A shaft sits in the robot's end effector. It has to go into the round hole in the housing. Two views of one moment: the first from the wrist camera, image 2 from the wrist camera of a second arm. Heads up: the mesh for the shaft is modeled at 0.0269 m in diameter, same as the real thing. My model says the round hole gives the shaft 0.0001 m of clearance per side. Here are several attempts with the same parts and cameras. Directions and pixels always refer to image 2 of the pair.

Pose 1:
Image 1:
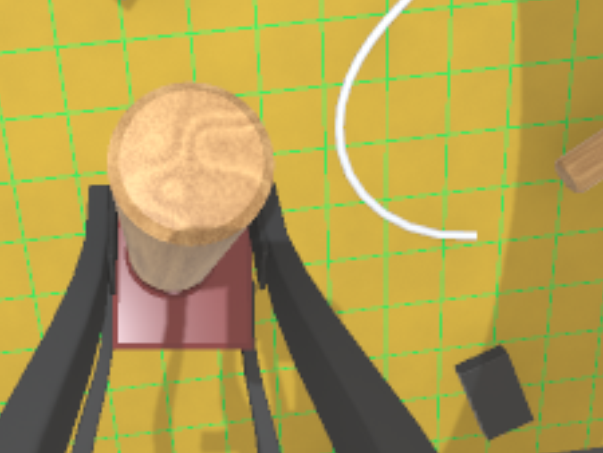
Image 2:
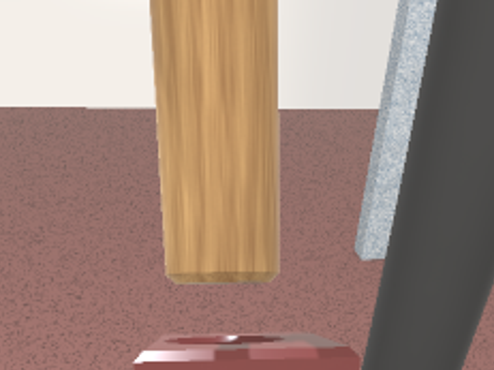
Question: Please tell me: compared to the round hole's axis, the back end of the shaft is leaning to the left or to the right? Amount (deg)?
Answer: 0°
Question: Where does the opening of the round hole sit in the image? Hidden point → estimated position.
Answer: [224, 339]

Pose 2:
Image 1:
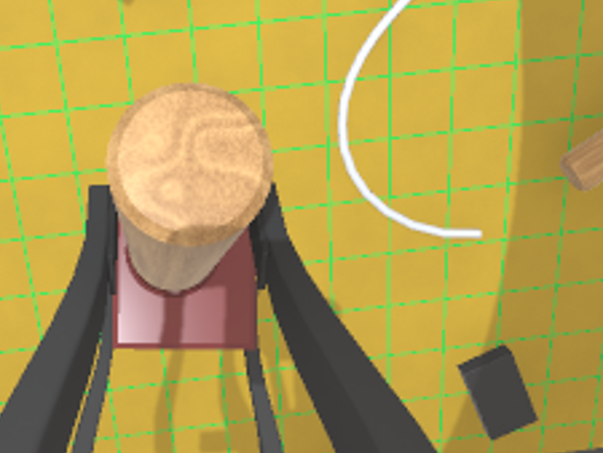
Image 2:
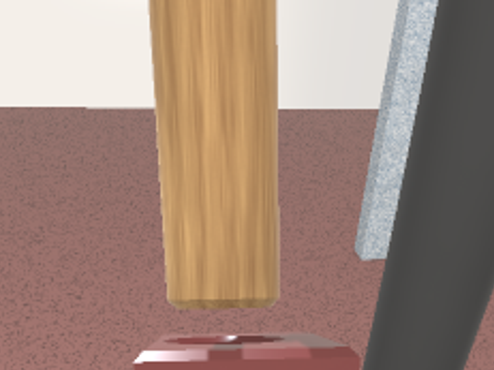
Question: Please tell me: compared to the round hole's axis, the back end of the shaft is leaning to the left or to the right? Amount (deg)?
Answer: 0°
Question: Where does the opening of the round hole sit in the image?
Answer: [224, 339]

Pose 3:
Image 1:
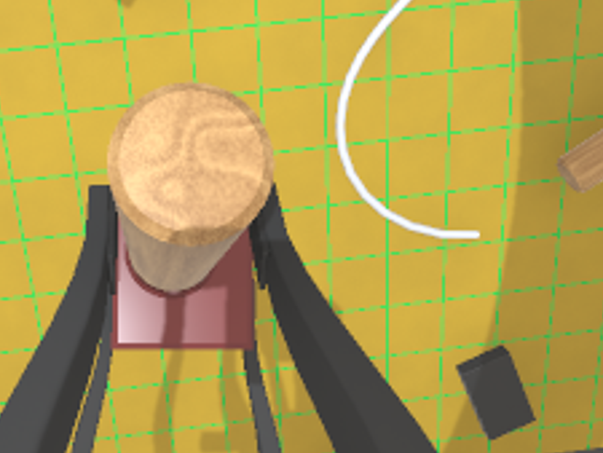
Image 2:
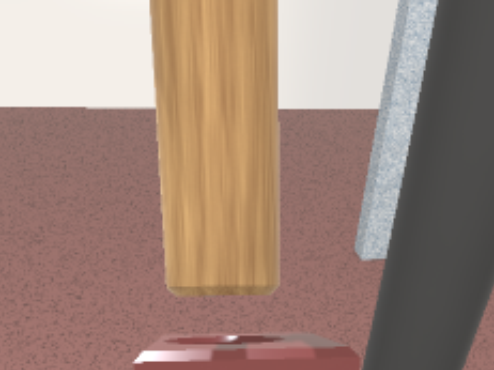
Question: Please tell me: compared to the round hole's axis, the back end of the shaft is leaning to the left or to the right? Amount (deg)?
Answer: 0°
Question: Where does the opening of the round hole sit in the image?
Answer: [224, 339]

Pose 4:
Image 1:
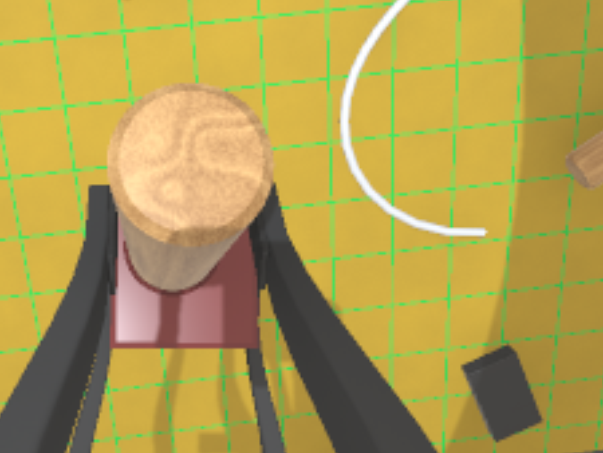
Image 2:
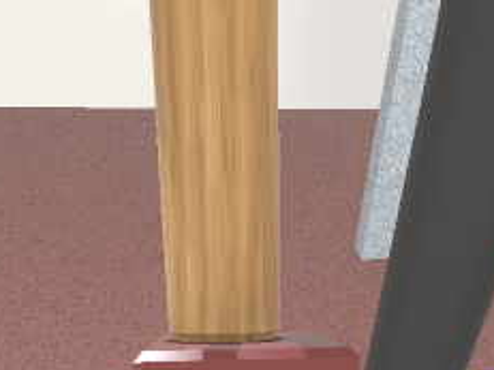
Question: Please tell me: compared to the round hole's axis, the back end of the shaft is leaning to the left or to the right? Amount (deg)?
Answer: 0°
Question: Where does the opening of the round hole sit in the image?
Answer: [224, 339]

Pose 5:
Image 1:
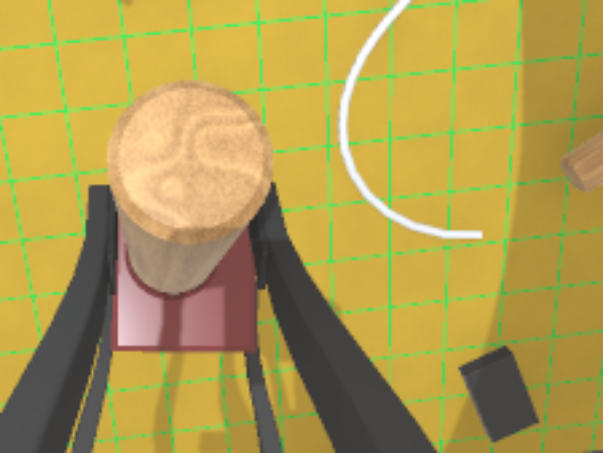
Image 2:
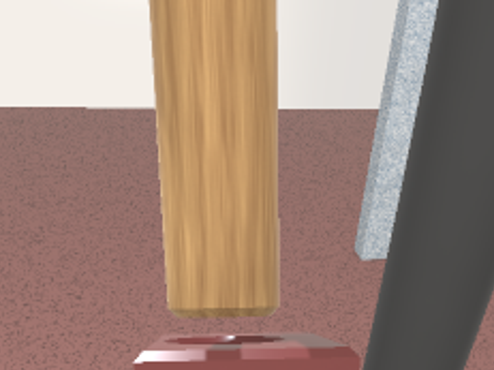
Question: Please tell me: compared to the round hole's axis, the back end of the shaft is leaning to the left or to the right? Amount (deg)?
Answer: 0°
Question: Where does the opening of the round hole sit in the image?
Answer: [224, 339]

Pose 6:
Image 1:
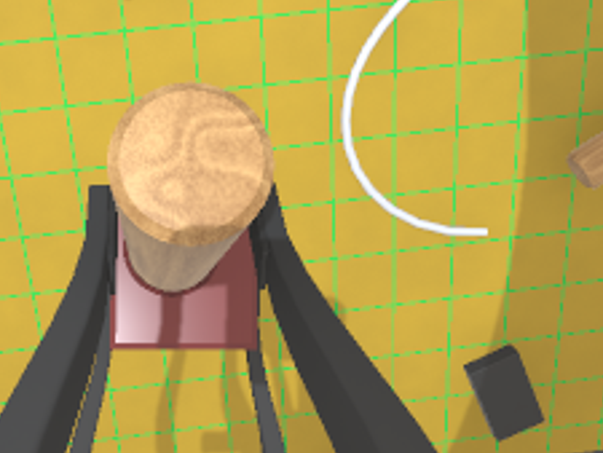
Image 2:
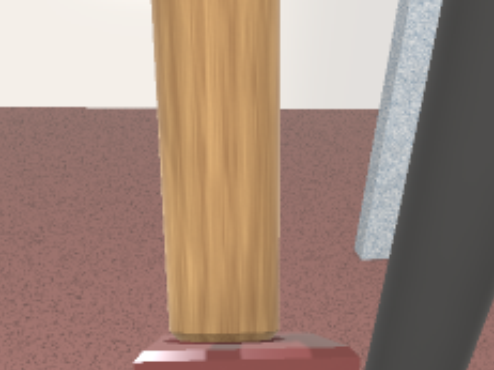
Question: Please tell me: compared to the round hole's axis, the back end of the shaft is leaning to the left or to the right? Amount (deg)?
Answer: 0°
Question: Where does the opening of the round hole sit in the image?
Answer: [224, 339]
